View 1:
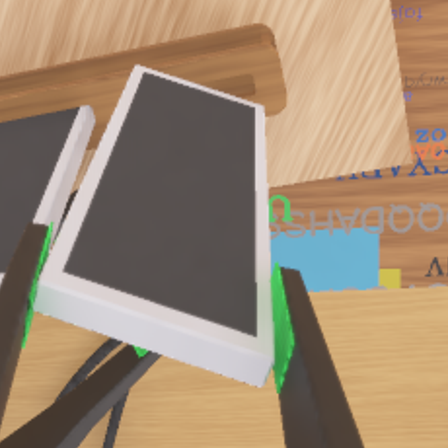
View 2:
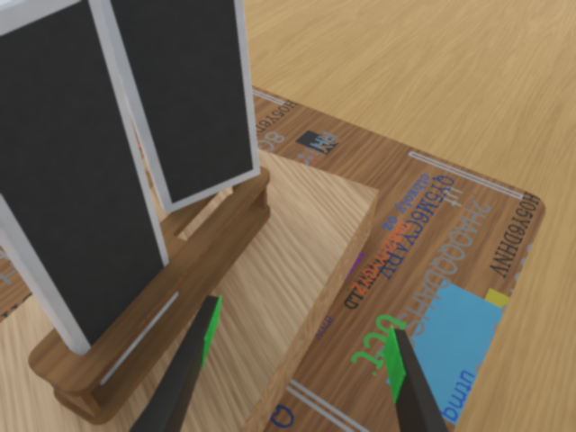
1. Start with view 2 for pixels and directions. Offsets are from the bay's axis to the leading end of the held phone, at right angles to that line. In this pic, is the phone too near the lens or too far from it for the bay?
Too far

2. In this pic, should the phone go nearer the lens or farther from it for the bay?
Nearer

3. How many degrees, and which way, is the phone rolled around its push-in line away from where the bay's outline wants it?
30° clockwise.

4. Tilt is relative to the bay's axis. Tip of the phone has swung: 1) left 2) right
2

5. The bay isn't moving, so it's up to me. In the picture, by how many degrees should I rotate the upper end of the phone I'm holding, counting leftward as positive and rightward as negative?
-3°

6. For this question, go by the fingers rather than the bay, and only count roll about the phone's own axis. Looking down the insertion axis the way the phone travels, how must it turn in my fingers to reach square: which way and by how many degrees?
Counterclockwise, 6 degrees

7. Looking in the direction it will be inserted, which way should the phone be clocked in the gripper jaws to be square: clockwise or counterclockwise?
Counterclockwise

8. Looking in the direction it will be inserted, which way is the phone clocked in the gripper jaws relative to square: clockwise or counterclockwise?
Clockwise

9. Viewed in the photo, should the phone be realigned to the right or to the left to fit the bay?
Left
